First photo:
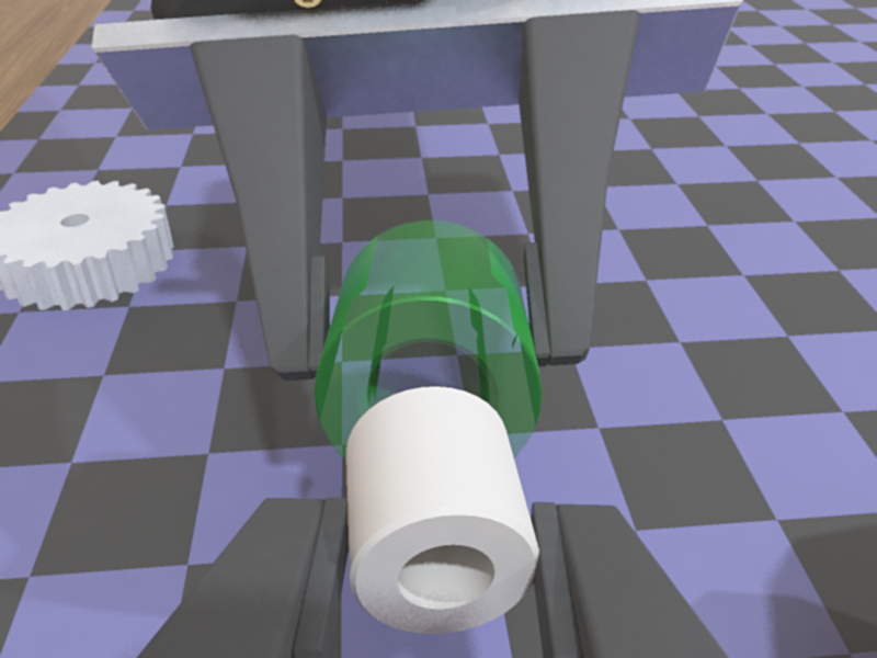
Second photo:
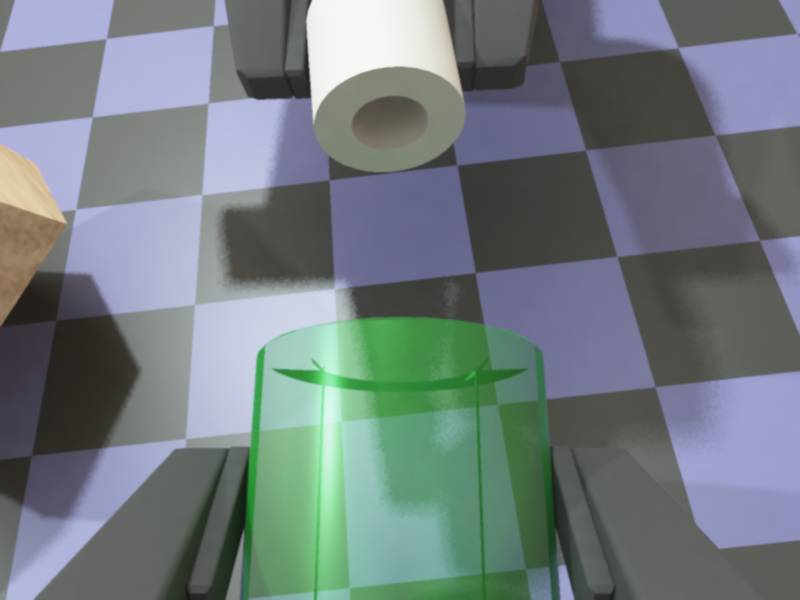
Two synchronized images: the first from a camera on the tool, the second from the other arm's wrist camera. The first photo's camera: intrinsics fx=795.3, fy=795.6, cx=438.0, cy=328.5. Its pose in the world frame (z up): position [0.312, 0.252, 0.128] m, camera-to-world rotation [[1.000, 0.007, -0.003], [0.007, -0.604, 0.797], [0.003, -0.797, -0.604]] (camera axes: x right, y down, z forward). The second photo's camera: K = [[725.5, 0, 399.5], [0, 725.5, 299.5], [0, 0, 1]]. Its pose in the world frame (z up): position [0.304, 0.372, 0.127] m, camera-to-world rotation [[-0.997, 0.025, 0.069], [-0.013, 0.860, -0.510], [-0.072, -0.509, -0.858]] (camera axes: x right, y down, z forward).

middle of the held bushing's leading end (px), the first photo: (427, 450)
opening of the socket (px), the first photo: (427, 401)
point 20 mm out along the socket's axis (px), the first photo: (424, 490)
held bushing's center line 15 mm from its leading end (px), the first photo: (444, 562)
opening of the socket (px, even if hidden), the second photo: (399, 361)
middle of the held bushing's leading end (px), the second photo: (390, 123)
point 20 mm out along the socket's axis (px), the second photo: (399, 205)
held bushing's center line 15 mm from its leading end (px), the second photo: (377, 31)
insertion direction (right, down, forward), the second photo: [0.00, 0.94, -0.34]
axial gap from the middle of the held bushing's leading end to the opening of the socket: 25.4 mm
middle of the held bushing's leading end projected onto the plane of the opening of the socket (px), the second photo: (389, 336)
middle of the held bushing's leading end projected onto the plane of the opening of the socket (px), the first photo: (430, 341)
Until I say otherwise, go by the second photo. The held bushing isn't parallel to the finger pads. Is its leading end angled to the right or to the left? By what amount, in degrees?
right, 7°
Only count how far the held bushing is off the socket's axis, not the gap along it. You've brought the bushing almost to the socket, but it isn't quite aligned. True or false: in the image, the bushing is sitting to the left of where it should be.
True
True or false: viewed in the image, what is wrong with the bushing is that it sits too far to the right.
False
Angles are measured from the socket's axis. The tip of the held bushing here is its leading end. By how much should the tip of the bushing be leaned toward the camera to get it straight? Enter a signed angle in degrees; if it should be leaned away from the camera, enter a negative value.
-8°
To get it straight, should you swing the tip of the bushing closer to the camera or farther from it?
farther
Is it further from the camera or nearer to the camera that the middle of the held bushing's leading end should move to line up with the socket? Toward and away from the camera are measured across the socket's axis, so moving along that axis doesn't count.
further
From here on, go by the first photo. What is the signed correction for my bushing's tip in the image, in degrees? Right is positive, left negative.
7°
